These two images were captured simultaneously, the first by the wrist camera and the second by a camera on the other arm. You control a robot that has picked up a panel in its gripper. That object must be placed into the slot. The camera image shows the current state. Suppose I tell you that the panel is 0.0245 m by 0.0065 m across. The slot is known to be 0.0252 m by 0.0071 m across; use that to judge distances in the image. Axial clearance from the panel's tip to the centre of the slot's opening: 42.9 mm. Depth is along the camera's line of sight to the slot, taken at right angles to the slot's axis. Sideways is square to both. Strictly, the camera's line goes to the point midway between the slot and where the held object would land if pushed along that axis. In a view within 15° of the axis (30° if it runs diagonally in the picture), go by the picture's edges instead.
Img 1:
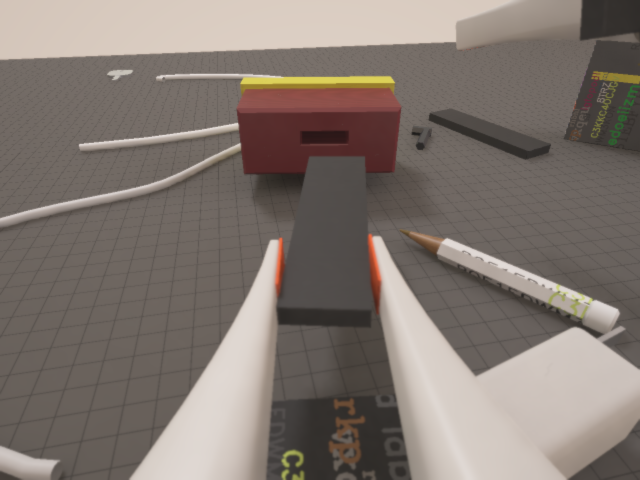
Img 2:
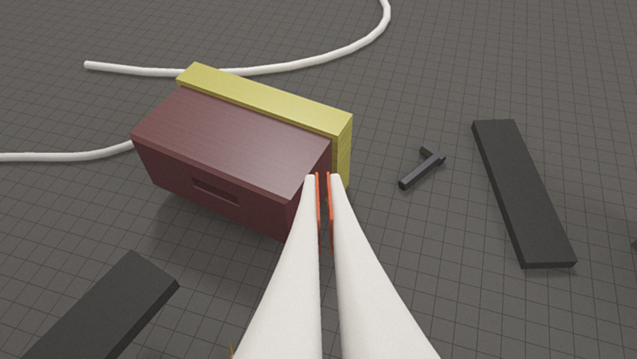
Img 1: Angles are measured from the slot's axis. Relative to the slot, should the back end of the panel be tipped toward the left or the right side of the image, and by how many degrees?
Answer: Toward the right side, 5 degrees
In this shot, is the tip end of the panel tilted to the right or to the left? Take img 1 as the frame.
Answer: It's tilted to the right.
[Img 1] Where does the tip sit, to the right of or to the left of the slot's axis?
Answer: Right
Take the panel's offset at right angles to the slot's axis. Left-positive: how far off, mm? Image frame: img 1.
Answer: -4.6 mm
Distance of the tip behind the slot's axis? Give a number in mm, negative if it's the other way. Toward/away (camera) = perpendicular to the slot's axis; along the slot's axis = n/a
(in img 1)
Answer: -3.8
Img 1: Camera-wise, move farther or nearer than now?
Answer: Farther
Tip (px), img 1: (336, 163)
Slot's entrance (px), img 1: (324, 138)
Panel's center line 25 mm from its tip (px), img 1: (334, 189)
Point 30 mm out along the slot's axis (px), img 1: (326, 160)
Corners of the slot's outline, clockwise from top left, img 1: (300, 131), (348, 131), (347, 144), (301, 144)
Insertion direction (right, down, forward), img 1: [-0.02, -0.56, 0.83]
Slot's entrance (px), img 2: (214, 191)
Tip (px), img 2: (155, 267)
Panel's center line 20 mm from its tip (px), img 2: (115, 309)
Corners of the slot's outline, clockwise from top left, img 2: (190, 176), (235, 196), (238, 206), (193, 186)
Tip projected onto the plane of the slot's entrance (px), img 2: (219, 188)
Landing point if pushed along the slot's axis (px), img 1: (332, 130)
